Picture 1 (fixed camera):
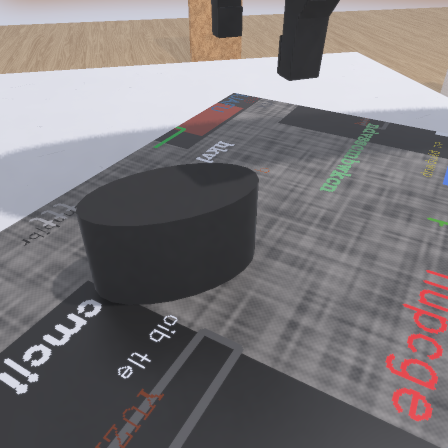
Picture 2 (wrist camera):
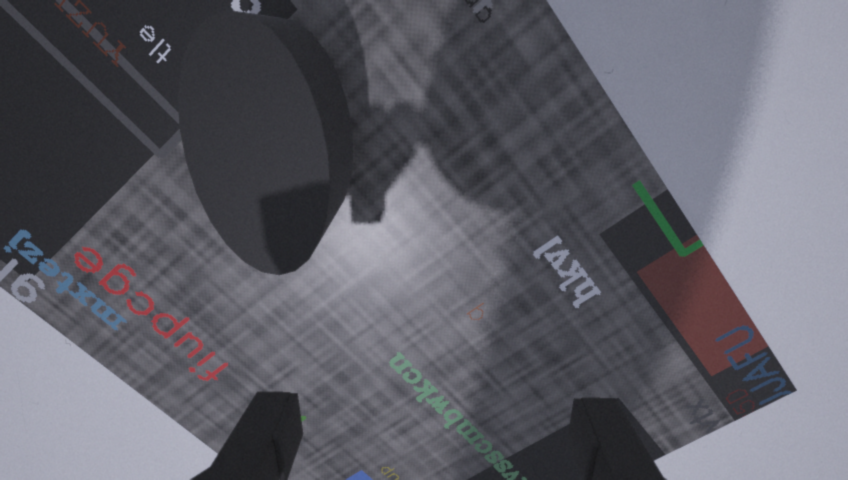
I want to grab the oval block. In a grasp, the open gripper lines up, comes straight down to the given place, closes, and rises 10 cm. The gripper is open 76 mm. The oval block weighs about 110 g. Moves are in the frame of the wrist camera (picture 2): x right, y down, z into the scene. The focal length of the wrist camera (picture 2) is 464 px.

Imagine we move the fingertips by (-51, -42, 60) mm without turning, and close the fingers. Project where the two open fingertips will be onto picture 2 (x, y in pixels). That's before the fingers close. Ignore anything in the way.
(215, 257) and (398, 259)

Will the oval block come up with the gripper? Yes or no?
No

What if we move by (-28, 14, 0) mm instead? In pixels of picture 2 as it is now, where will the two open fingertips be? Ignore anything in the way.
(202, 460) and (469, 466)

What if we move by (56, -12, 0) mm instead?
(496, 371) and (768, 376)
